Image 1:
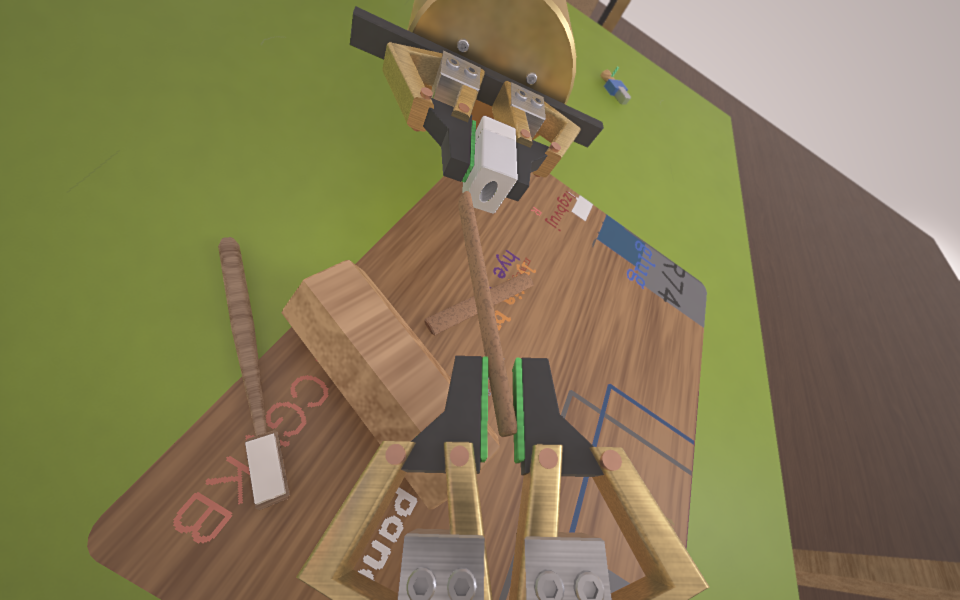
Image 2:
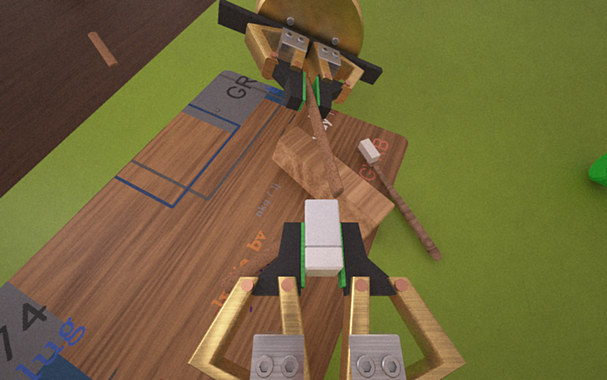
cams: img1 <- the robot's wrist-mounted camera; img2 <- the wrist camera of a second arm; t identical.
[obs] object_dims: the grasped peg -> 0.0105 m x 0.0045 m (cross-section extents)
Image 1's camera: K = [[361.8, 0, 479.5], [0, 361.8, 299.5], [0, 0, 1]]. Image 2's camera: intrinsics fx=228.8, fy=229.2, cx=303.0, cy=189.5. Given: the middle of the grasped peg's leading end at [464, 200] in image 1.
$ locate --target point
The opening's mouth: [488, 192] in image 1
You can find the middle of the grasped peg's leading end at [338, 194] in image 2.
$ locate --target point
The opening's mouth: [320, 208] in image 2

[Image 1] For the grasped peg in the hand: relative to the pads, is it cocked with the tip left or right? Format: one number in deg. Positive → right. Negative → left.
-11
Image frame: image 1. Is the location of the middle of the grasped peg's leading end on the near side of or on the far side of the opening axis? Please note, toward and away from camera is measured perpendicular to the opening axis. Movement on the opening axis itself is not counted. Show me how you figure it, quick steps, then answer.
Image 1: tip at [464, 200], opening at [488, 192]
Image 2: tip at [338, 194], opening at [320, 208]
Let g be the gap along the axis, d the offset away from image 1's camera, and s the offset to the right in image 1
s ≈ -8.6 mm
In image 1 it looks 2.8 mm out along the axis: 0.7 g + 0.71 d + 0.03 s = 2.8
In image 2 it looks 6.7 mm out along the axis: 0.92 g - 0.36 d + 0.17 s = 6.7
Solving: g = 7.6 mm, d = -3.2 mm
Final answer: near side
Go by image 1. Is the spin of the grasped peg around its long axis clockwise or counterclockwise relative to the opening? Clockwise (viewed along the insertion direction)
counterclockwise
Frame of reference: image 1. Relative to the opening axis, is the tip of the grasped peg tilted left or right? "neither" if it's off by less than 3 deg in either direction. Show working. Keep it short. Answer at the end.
Tip at [464, 200]
50 mm back along its center line: [489, 331]
If it were straight, that would be at [456, 329]
The difference has a component of 32.5 px right
At about 3.44 px/mm, that's 32.5 / 3.44 = 9.4 mm
Its rear end leans asin(9.4 / 50) = 11° that way, so its tip points left
Final answer: left
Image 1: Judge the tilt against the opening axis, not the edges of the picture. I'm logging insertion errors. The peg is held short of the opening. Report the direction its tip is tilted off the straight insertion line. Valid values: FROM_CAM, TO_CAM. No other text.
TO_CAM
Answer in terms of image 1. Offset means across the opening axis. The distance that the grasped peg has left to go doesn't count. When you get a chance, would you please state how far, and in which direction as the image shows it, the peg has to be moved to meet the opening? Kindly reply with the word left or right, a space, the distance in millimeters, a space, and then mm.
right 8.6 mm
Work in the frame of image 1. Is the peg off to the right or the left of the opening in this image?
The left
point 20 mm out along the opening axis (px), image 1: [487, 234]
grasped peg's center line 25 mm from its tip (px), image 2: [326, 152]
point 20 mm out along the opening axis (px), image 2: [318, 172]
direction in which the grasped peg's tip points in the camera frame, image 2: [0.20, 0.87, -0.45]
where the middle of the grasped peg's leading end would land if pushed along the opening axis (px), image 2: [339, 208]
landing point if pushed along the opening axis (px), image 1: [465, 184]
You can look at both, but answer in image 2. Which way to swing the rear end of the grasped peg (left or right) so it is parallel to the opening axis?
right
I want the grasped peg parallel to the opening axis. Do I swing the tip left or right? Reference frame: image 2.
left
